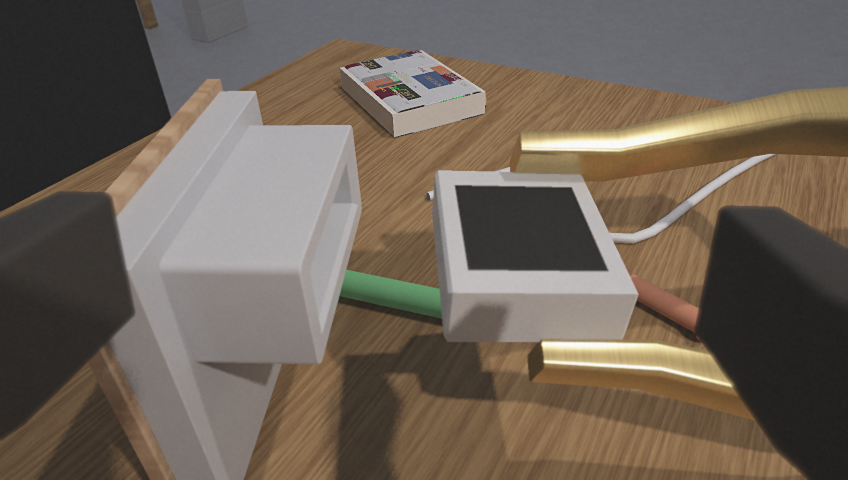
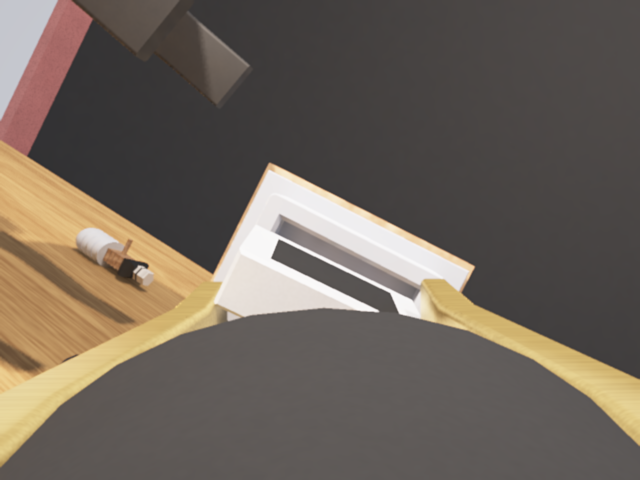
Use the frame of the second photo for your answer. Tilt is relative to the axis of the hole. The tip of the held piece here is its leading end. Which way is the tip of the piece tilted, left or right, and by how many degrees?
Left, 3 degrees
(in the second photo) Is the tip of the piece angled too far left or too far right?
Too far left
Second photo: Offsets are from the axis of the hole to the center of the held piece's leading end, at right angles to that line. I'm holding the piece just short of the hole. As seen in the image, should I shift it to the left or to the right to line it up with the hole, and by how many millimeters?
To the right, 4 mm
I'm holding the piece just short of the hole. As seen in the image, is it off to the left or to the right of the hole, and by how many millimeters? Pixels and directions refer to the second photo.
To the left, 4 mm
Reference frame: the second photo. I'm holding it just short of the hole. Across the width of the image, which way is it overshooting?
To the left.
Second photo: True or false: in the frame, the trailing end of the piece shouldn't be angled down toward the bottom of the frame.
True
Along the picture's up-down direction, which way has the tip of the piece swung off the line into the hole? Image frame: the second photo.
Upward
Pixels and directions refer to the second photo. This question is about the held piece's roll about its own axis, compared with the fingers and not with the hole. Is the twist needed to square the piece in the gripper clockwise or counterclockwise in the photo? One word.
counterclockwise
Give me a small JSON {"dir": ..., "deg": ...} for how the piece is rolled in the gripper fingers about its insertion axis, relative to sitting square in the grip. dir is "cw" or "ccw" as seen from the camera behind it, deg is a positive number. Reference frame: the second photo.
{"dir": "cw", "deg": 27}
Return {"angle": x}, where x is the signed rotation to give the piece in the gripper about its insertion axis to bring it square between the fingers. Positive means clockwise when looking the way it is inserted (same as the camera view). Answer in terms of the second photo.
{"angle": -27}
